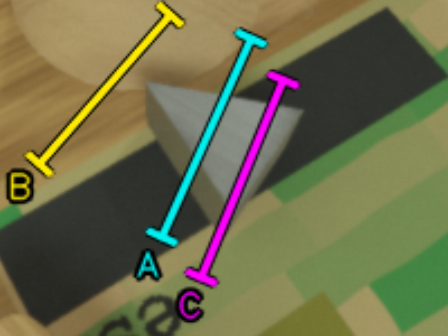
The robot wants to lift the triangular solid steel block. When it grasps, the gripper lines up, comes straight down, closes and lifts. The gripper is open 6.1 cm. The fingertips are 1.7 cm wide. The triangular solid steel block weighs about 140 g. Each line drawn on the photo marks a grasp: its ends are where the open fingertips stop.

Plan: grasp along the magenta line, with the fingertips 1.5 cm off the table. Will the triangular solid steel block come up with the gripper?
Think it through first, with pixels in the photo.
Open fingertips: (201, 277) and (283, 79)
Way in: clear.
The fingers overlap it by 1.2 cm from their tips.
Width at the pads: 3.2 cm
Once gripped, the pads press on it head-on.
Weight: about 140 g
Center of mass: (221, 152), 0.9 cm horizontally from the middle of where it's gripped
The pads can hold that.
Answer: Yes.
